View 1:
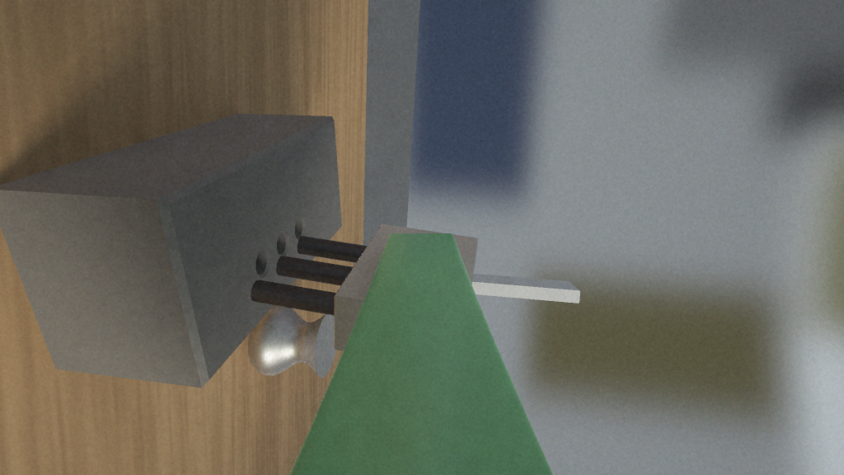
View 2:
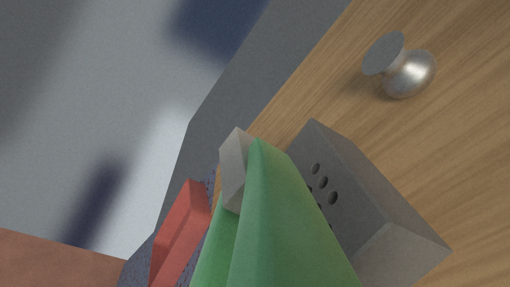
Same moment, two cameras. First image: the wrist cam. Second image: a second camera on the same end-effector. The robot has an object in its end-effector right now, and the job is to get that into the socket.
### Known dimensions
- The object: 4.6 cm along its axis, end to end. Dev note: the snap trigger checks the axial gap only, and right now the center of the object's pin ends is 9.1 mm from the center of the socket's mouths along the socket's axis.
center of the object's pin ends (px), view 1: (280, 265)
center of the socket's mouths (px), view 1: (283, 244)
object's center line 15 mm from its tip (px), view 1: (340, 275)
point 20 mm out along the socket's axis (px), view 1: (350, 249)
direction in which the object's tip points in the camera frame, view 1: [-0.98, -0.15, 0.12]
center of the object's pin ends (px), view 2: (317, 209)
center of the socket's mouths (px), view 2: (322, 181)
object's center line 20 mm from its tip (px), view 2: (282, 189)
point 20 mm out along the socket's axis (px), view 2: (290, 166)
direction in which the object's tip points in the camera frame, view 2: [0.79, 0.48, 0.40]
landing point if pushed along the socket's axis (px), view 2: (332, 215)
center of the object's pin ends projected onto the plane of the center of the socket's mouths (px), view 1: (245, 262)

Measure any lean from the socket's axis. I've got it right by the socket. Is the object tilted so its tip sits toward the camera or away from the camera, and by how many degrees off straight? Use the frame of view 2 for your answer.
Tip away from the camera, 2°

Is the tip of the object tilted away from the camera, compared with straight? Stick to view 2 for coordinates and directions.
Yes

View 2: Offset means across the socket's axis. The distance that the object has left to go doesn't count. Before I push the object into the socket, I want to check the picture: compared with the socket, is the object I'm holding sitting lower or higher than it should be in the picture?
lower

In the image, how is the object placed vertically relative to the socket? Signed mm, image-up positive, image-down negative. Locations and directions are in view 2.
-12.5 mm

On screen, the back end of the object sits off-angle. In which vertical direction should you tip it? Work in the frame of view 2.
Down

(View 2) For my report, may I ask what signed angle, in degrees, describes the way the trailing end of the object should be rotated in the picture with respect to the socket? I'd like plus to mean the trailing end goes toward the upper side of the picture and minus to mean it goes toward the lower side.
-4°

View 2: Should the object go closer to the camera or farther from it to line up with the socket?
Farther
